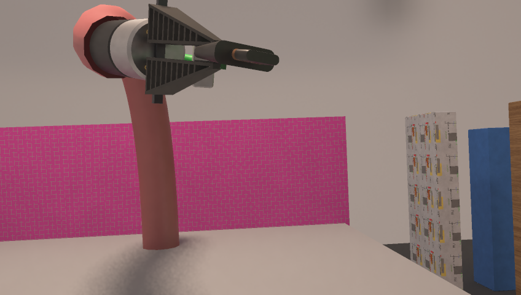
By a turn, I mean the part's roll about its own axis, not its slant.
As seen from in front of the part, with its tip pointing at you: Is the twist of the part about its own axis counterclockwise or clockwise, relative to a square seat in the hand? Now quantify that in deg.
Clockwise, 5°
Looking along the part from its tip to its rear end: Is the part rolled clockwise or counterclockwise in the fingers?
Clockwise
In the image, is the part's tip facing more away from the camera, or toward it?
Toward
